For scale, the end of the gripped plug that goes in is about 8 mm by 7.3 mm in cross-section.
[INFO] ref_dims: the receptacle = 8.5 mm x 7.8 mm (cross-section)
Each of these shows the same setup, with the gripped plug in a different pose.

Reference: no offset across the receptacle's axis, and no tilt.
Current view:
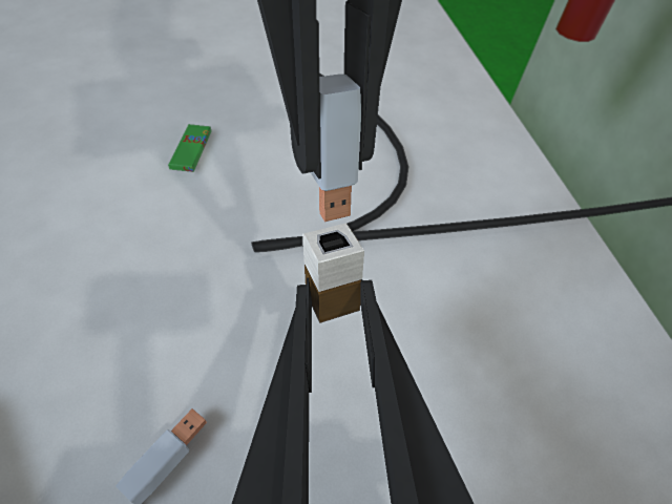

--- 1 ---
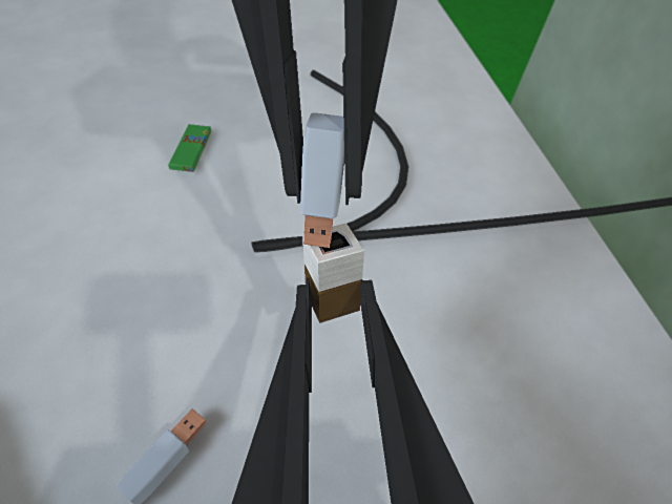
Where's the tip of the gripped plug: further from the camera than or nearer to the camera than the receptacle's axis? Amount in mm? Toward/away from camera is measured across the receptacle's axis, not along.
0 mm

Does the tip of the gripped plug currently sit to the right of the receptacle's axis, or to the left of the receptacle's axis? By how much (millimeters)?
Left, 5 mm
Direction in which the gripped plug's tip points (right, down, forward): [-0.09, 0.78, 0.62]

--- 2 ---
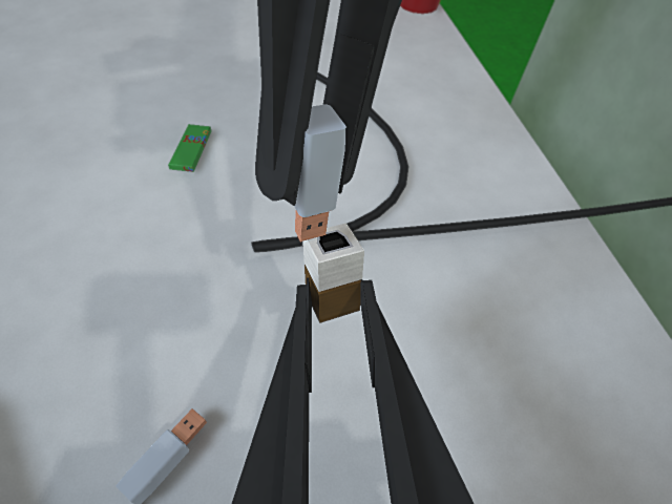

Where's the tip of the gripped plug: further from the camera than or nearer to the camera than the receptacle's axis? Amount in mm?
Nearer, 3 mm

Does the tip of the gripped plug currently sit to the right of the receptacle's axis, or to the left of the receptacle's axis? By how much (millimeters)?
Left, 7 mm
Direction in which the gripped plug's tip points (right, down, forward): [-0.12, 0.63, 0.77]

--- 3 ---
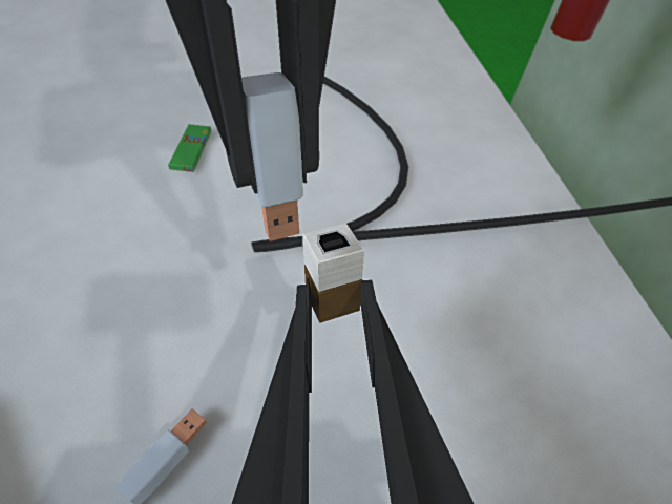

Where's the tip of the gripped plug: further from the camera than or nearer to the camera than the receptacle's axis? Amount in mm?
Nearer, 14 mm

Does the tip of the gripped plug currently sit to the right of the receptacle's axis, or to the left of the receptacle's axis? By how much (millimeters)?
Left, 15 mm
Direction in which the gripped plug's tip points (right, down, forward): [-0.01, 0.74, 0.67]

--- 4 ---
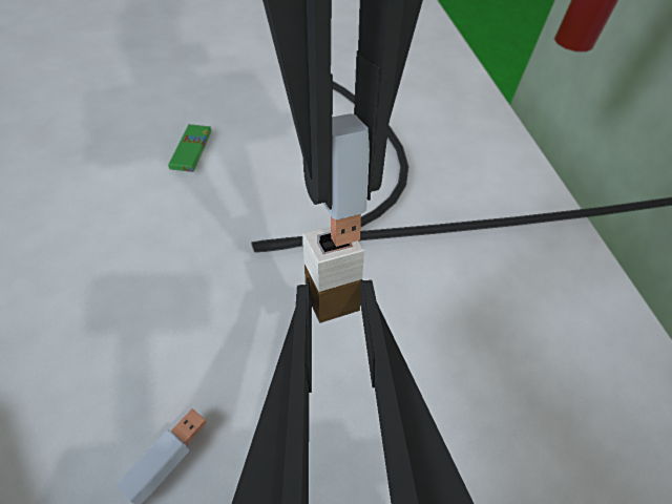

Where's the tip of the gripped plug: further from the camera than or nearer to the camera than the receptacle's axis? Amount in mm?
Further, 2 mm

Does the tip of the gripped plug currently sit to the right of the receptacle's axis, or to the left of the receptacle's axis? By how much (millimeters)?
Right, 3 mm
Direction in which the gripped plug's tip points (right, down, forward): [0.00, 0.73, 0.68]

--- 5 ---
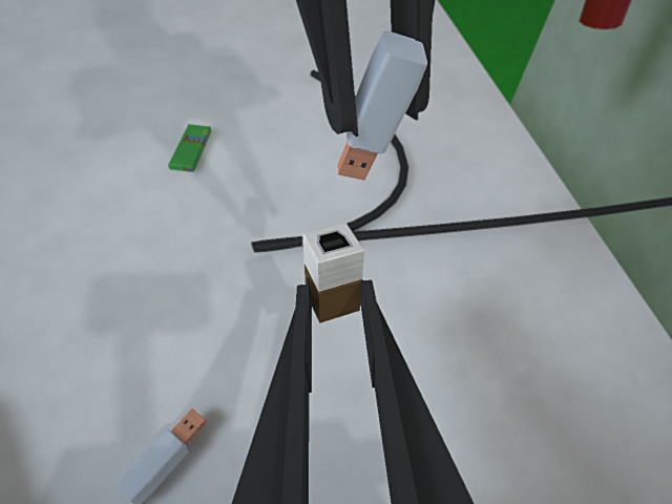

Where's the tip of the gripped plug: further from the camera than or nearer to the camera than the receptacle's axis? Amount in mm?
Further, 7 mm

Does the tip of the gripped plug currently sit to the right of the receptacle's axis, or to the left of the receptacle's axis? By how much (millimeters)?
Right, 5 mm
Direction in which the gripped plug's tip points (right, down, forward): [-0.30, 0.57, 0.77]

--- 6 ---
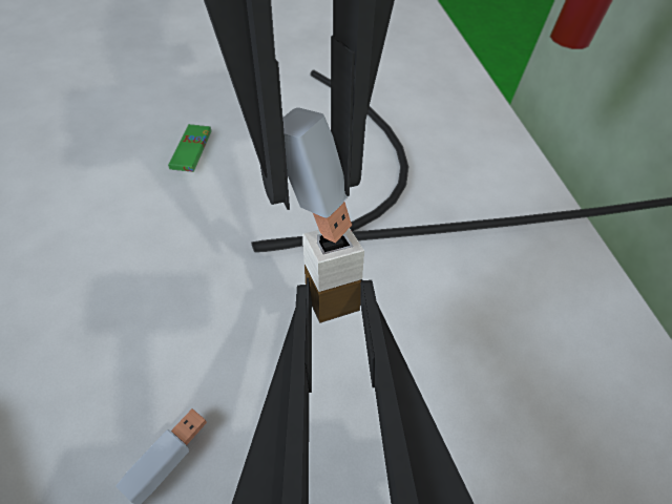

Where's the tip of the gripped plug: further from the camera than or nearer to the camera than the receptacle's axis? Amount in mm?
Nearer, 1 mm

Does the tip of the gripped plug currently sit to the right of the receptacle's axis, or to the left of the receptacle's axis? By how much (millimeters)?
Right, 1 mm
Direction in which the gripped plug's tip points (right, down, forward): [0.22, 0.64, 0.73]

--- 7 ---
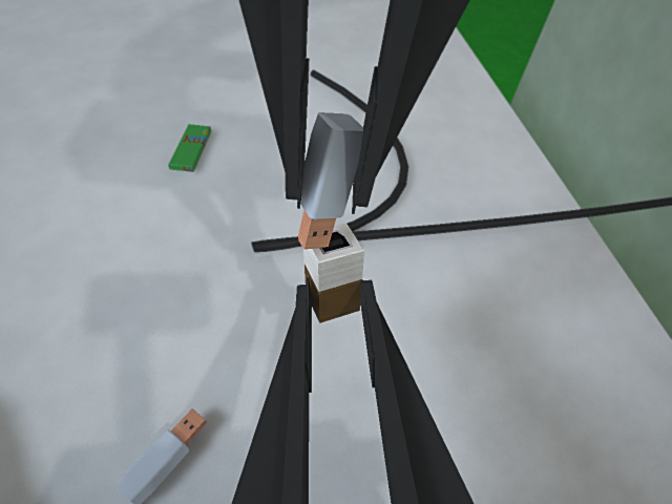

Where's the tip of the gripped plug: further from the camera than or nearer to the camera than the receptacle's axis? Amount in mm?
Nearer, 3 mm

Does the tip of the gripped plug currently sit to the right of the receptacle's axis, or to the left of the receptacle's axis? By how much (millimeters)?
Left, 7 mm
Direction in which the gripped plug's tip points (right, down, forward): [-0.24, 0.77, 0.59]
